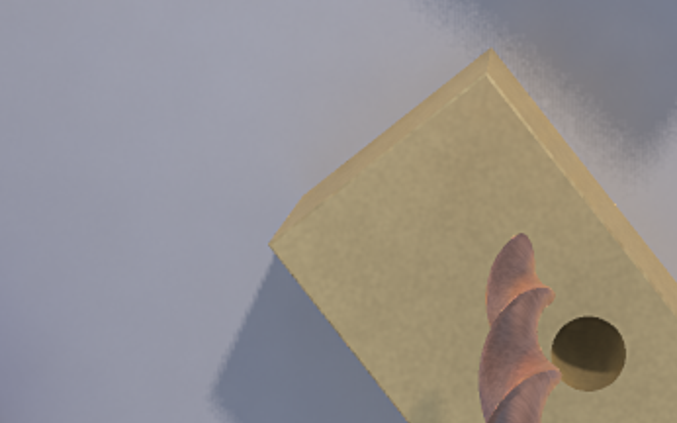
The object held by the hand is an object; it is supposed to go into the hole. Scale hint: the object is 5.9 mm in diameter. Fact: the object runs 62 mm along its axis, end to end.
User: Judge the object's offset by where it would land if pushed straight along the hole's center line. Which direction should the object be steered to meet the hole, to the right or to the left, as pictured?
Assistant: It should be steered to the right.
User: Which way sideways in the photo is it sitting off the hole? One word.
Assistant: left
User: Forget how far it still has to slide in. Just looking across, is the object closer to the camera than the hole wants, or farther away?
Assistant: closer
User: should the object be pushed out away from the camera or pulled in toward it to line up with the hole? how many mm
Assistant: pushed out away from the camera, 15.6 mm
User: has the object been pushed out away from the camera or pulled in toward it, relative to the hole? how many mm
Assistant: pulled in toward the camera, 15.6 mm
